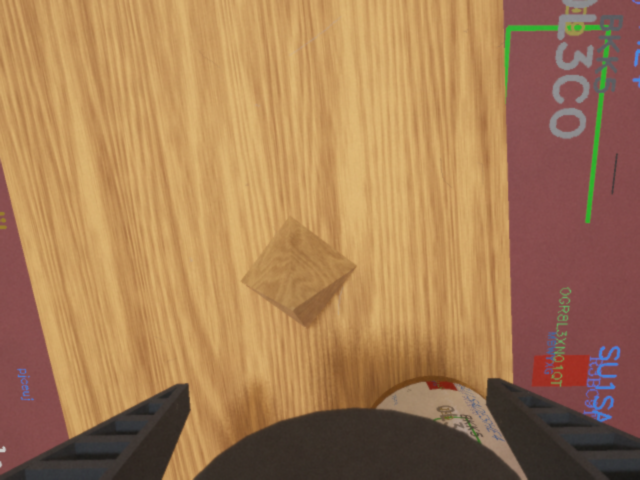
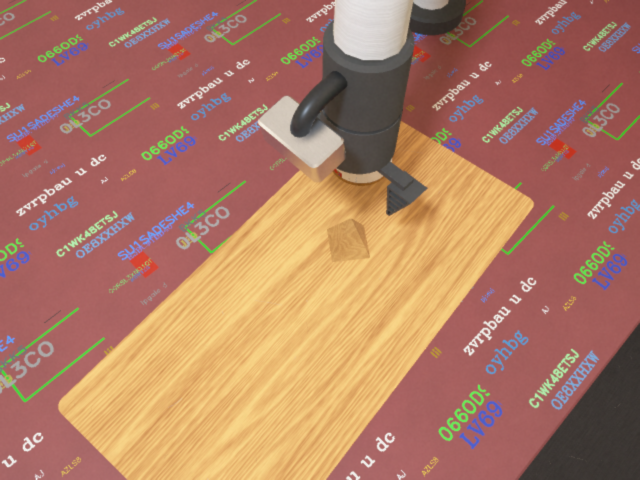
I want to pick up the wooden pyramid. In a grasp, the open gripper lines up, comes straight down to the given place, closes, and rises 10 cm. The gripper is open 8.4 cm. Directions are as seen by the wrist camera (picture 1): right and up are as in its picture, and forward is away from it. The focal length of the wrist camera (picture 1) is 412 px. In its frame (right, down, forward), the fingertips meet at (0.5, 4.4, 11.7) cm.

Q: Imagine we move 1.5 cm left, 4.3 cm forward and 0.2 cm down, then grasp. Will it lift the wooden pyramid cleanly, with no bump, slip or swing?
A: No

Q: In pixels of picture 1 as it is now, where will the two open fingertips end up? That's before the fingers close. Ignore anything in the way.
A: (184, 359) and (401, 355)

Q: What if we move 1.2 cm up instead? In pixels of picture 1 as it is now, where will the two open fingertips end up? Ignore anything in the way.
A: (189, 353) and (486, 348)

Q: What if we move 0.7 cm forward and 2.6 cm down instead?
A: (197, 473) and (477, 468)

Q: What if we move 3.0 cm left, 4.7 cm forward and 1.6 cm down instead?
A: (153, 392) and (364, 388)

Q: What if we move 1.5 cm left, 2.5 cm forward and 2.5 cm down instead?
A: (169, 442) and (414, 438)

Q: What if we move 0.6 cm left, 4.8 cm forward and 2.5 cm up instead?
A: (212, 289) and (422, 285)
